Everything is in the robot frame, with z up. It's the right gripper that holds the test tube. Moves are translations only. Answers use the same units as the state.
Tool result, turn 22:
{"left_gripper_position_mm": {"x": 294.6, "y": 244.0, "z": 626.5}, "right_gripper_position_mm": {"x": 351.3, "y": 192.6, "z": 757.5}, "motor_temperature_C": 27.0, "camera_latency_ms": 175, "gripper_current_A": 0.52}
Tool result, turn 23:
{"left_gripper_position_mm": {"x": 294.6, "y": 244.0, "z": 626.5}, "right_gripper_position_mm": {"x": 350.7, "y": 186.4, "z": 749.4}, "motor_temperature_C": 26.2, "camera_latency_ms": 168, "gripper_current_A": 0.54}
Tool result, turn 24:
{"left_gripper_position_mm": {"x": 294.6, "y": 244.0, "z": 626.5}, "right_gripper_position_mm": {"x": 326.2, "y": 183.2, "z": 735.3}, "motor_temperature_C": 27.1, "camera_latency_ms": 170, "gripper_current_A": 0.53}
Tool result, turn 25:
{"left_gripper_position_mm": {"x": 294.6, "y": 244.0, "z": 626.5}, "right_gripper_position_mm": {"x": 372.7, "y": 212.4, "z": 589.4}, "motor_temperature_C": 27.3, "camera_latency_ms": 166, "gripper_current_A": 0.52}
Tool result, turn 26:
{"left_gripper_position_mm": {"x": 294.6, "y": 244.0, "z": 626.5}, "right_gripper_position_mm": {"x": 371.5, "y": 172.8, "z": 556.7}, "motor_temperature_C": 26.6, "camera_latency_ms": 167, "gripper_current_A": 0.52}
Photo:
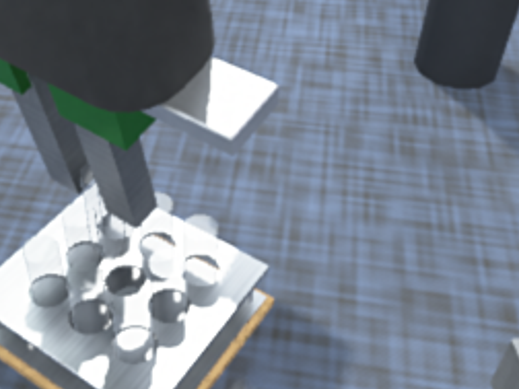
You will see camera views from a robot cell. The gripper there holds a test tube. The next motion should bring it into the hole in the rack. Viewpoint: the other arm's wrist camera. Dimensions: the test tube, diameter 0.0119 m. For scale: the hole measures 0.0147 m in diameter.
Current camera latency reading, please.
167 ms
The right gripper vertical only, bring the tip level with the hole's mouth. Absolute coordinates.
{"x": 371.5, "y": 172.8, "z": 546.8}
